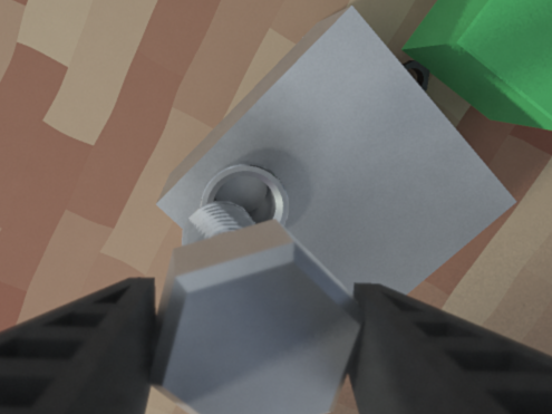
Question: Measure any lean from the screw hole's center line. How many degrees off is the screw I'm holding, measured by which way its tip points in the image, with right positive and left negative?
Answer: -6°

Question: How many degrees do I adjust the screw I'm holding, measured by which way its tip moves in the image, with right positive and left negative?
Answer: 6°

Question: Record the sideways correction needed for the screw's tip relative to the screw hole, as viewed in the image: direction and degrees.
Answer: Right, 6°

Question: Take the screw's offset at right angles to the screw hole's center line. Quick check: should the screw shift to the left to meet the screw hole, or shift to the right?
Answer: It should shift to the right.

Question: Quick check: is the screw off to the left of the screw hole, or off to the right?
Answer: It's off to the left.

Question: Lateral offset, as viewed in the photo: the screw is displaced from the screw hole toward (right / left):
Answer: Left

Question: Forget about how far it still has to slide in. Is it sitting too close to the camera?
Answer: Yes

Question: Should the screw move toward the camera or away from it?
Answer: away

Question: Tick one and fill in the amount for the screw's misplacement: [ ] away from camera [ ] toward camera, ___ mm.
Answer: Toward camera, 1.1 mm
